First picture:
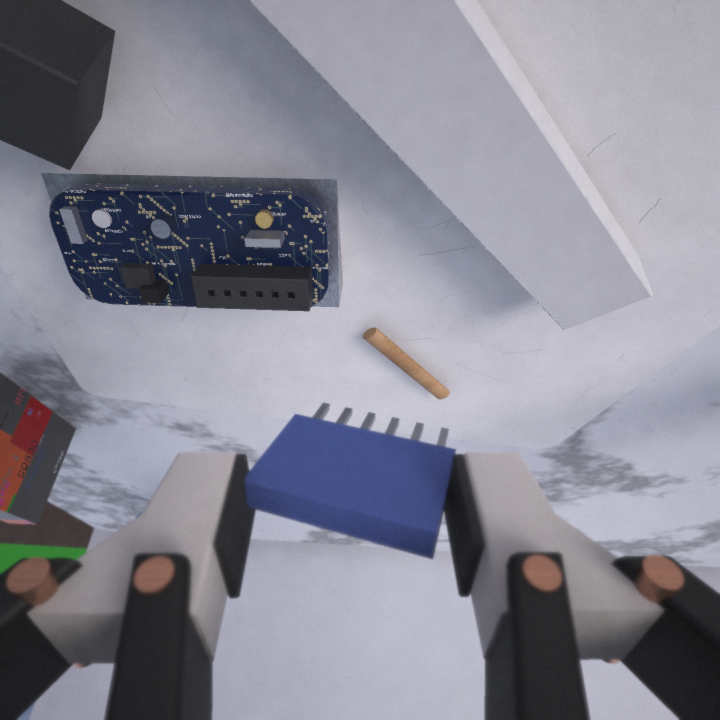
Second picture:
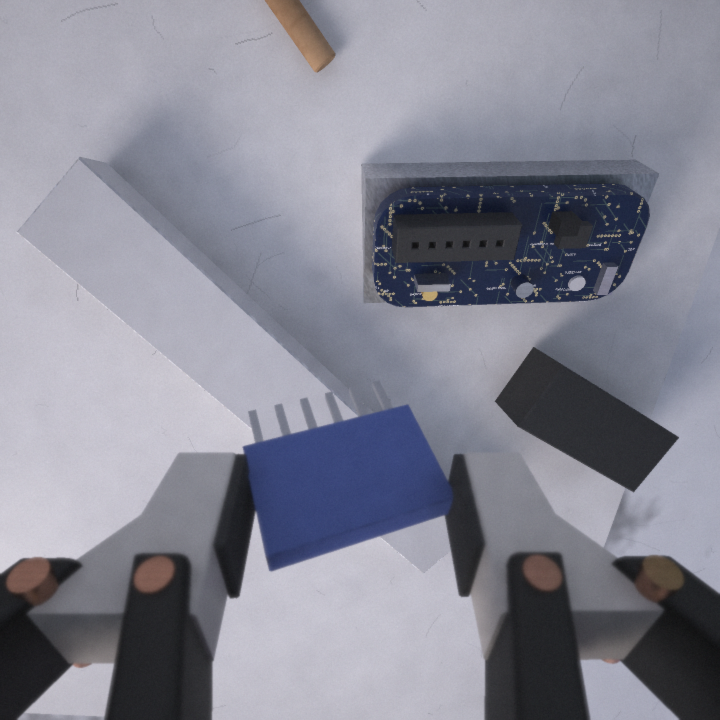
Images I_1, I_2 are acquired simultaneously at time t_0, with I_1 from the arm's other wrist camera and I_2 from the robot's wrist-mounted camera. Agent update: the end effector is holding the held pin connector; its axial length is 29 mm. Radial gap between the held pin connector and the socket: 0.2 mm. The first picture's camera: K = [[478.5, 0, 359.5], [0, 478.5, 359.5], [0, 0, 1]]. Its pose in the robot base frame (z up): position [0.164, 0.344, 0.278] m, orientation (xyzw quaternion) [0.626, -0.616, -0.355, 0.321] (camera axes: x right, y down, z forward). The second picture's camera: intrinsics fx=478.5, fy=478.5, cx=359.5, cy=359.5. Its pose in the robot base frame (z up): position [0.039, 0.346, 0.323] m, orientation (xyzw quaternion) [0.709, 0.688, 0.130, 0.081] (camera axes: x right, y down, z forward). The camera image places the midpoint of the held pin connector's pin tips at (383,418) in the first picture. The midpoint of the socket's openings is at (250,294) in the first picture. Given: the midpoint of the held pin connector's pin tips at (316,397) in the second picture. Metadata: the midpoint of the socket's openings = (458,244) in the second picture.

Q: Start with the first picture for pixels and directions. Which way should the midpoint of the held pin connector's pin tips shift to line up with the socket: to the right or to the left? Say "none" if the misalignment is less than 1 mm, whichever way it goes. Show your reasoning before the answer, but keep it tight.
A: Leading end at (383,418), socket at (250,294)
Gap along the axis ≈ 59.1 mm
Pushed straight in, it lands at (385,288)
Its miss has a component of 128.7 px to the right
Scale that way ≈ 3.23 px/mm
Offset = 128.7 / 3.23 = 39.8 mm
=> Left
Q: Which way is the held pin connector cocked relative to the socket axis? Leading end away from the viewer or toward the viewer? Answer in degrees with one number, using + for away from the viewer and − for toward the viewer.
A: 4
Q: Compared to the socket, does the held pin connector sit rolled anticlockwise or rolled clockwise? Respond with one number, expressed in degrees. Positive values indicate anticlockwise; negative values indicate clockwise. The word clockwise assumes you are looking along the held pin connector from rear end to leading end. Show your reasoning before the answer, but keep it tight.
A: Across its leading end, its midline runs from (323,405) to (448,432)
Matched to the socket, that would run from (323,405) to (448,431)
So it's rolled about 0°
=> 0
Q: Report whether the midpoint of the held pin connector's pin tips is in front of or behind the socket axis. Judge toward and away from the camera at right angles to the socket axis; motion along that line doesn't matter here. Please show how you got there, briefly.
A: The first picture: leading end at (383,418), socket at (250,294)
The second picture: leading end at (316,397), socket at (458,244)
Let g be the gap along the axis, d the offset away from the first picture's camera, and s the offset to the right in the first picture
s ≈ 39.8 mm
In the first picture it looks 10.2 mm out along the axis: 0.52 g + 0.83 d - 0.21 s = 10.2
In the second picture it looks 12.4 mm out along the axis: 0.5 g - 0.58 d - 0.64 s = 12.4
Solving: g = 58.9 mm, d = -14.5 mm
=> In front
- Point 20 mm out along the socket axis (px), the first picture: (233,327)
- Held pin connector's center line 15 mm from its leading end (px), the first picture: (361,462)
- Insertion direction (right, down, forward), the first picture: [0.05, -0.58, 0.82]
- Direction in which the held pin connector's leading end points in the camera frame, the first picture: [0.30, -0.43, 0.85]
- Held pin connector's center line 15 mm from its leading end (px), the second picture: (338,460)
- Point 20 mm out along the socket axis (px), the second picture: (475,278)
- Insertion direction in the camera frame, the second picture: [-0.07, -0.63, 0.77]
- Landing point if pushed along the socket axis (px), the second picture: (315,259)
